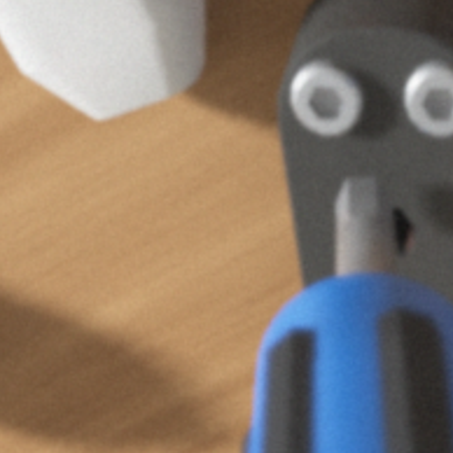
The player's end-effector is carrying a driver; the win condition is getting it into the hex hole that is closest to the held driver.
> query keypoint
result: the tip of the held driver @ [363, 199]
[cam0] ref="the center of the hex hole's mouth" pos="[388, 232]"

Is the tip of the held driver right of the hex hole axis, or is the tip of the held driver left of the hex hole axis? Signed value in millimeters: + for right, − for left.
-3
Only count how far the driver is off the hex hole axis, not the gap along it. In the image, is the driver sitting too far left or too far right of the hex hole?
Left
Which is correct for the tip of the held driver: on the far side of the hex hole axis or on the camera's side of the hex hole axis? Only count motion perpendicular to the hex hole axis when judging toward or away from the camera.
camera's side
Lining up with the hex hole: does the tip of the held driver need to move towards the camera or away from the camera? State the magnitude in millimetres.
4 mm away
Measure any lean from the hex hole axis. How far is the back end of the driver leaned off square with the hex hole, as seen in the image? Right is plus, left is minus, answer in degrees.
5°
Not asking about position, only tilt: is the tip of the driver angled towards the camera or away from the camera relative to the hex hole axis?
away
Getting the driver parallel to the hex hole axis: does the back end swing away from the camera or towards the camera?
away
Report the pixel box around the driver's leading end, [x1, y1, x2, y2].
[337, 175, 389, 223]
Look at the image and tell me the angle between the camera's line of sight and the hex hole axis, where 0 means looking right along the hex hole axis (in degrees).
28
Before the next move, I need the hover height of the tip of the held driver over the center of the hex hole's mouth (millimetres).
3
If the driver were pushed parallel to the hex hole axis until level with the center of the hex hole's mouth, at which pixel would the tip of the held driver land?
[367, 183]
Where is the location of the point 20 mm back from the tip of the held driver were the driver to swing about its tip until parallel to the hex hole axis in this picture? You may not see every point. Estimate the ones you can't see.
[339, 318]
